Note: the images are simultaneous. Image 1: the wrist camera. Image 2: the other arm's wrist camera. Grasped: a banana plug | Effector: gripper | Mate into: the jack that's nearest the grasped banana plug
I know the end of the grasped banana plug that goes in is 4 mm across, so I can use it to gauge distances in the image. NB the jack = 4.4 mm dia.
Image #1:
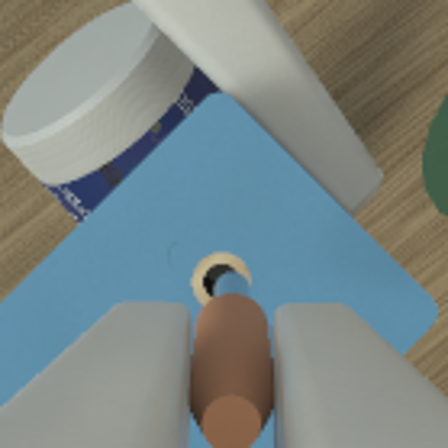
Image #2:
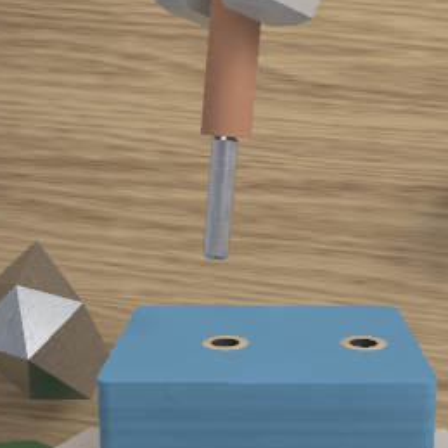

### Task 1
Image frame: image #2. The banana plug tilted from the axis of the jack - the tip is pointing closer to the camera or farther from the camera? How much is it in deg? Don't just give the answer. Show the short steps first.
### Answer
If it were straight, the banana plug would be seen about 78° from end-on
It's seen about 82° from end-on
Its back end leans 82 - 78 = 4° farther from the camera, so its tip points closer to the camera
Answer: 4° closer

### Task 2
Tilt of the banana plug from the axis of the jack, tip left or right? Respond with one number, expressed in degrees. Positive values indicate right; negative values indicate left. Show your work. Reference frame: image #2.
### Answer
Tip at x=215, y=258
30 mm back along its center line: x=232, y=52
If it were straight, that would be at x=213, y=50
The difference has a component of 19.5 px right
At about 7.03 px/mm, that's 19.5 / 7.03 = 2.8 mm
Its back end leans asin(2.8 / 30) = 5° that way, so its tip points left
Answer: -5

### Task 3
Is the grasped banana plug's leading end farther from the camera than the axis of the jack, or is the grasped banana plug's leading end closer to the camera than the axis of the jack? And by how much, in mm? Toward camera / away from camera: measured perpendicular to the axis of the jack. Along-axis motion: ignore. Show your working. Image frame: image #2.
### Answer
Tip at x=215, y=258, jack at x=225, y=342
Gap along the axis ≈ 13.0 mm
Pushed straight in, it lands at x=216, y=341
Its miss has a component of 1.1 px farther from the camera
Scale that way ≈ 2.03 px/mm
Offset = 1.1 / 2.03 = 0.5 mm
Answer: 0.5 mm farther
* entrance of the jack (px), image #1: x=221, y=281
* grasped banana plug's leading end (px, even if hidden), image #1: x=232, y=288
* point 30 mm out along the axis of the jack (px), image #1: x=220, y=313
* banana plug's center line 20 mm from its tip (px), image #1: x=232, y=334
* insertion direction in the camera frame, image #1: [-0.01, 0.07, 1.00]
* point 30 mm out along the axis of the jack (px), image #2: x=223, y=143
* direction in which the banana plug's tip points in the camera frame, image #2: [-0.09, 0.99, 0.14]
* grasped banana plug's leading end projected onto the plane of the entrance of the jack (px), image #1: x=232, y=276

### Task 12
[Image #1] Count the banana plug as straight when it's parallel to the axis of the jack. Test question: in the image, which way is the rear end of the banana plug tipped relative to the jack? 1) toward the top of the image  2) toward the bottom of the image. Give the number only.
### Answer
2

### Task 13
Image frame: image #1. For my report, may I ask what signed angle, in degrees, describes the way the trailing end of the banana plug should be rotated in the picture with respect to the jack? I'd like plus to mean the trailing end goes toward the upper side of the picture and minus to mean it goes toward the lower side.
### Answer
+7°
